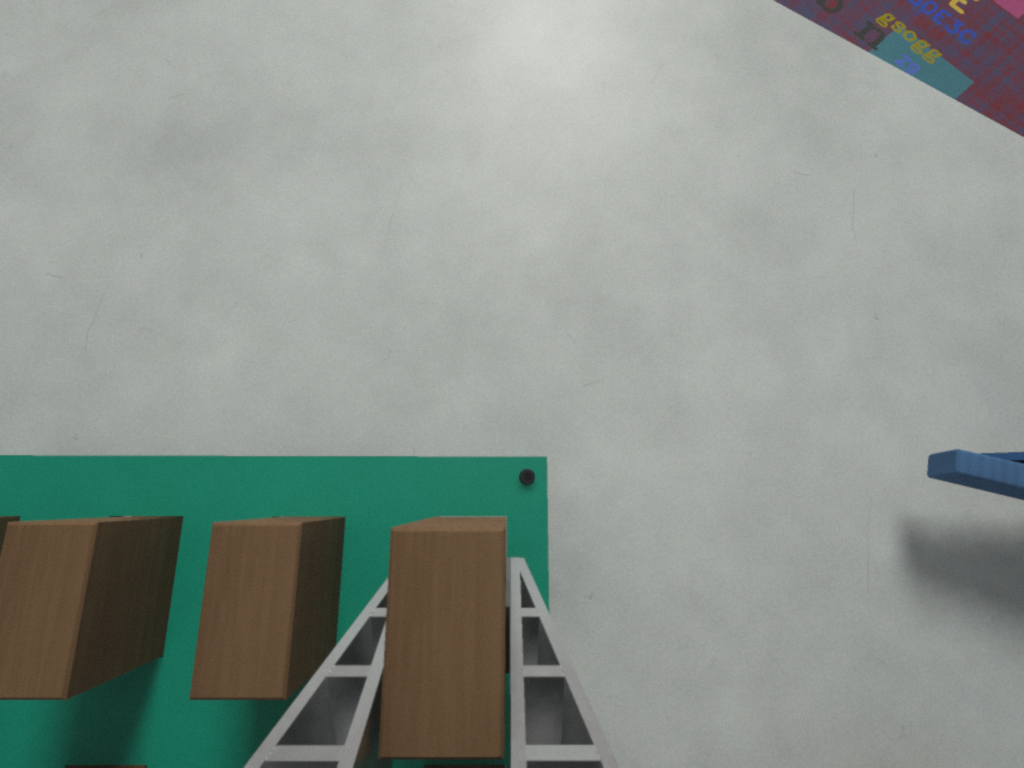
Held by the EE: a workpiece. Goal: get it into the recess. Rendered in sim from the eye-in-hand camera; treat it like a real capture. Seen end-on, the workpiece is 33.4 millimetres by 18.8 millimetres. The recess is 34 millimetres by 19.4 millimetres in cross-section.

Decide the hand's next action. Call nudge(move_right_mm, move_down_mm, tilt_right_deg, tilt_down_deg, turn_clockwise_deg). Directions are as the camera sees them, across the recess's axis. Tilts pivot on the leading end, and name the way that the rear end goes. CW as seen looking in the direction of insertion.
nudge(-0.1, 0.3, 0, 0, 0)
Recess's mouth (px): (469, 585)
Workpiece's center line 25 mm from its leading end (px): (460, 603)
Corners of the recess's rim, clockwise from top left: (433, 516), (507, 516), (506, 657), (428, 657)
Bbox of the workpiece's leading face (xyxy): [432, 518, 504, 652]
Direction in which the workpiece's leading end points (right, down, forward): [-0.01, 0.22, 0.97]
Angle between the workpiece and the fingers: 32°
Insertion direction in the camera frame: [-0.01, 0.22, 0.97]
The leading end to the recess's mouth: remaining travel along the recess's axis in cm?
Hard to tell from nearly end-on: roughly 0.00 to 0.30 cm. A look from the side would help.
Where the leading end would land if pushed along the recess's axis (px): (469, 583)
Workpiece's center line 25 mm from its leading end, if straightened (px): (460, 603)
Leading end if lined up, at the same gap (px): (469, 585)
